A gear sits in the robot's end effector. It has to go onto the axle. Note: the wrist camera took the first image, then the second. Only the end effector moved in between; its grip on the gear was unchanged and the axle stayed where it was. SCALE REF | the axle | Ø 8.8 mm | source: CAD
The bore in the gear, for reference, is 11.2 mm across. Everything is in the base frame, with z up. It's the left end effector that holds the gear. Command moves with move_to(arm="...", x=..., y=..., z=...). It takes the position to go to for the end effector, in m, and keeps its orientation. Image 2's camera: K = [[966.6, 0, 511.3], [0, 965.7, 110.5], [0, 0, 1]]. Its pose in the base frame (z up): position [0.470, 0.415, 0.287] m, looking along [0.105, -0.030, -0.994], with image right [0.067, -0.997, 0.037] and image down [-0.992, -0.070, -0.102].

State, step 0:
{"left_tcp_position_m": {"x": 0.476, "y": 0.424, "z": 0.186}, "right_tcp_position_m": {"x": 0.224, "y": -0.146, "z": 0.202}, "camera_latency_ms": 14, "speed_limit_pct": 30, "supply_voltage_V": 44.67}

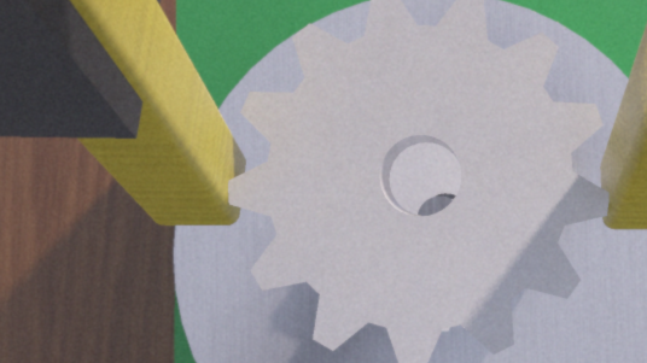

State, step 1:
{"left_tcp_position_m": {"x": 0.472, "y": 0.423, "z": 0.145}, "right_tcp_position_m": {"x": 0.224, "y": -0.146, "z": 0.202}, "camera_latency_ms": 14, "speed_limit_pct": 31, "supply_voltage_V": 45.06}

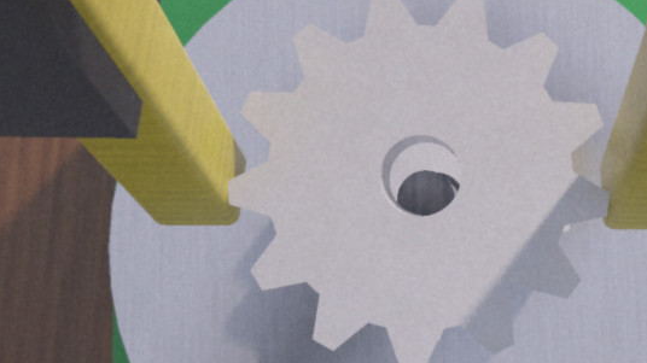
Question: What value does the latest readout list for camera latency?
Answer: 14 ms
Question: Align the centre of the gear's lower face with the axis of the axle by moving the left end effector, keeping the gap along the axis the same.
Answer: move_to(arm="left", x=0.469, y=0.423, z=0.145)
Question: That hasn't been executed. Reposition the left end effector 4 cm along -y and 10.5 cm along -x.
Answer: move_to(arm="left", x=0.367, y=0.383, z=0.145)
